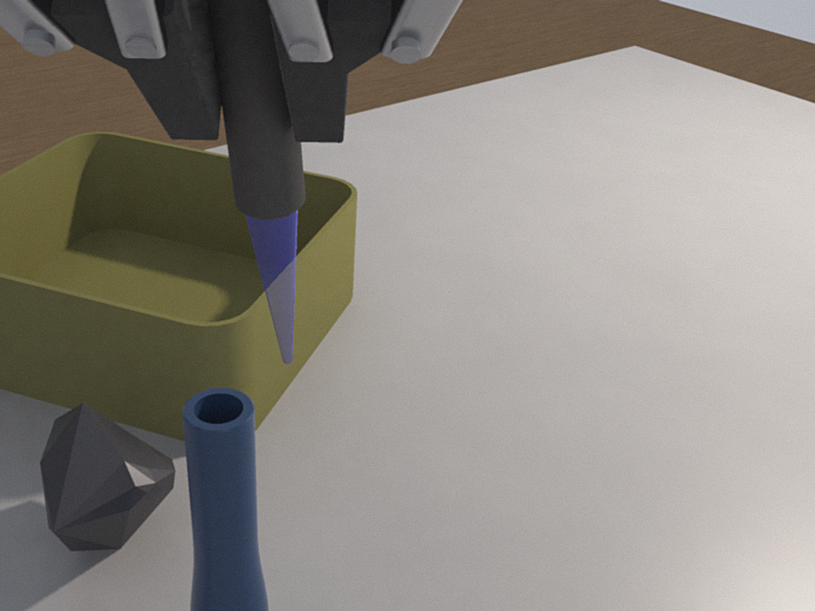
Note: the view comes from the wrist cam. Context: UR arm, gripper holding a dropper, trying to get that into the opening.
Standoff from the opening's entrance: 14.1 mm

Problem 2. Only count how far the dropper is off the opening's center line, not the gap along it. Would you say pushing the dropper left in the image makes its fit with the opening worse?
No

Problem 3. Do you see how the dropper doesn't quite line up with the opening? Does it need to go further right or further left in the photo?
It needs to go further left.
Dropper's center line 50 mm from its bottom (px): (267, 173)

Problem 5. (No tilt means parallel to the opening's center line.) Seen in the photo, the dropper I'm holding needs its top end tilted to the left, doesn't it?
No

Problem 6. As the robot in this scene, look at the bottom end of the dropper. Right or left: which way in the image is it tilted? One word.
right
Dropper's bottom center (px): (287, 361)
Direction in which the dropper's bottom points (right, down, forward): [0.00, 0.77, 0.64]
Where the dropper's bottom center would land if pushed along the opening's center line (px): (287, 408)

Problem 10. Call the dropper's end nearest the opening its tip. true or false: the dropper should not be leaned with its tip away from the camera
true

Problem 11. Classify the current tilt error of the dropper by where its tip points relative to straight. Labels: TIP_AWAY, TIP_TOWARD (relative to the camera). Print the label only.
TIP_AWAY
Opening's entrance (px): (218, 408)
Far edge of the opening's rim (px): (219, 393)
